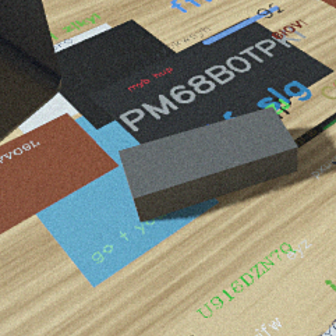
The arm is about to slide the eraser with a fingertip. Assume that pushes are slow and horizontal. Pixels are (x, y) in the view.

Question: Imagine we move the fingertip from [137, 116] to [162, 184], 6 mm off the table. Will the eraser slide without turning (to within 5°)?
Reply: No
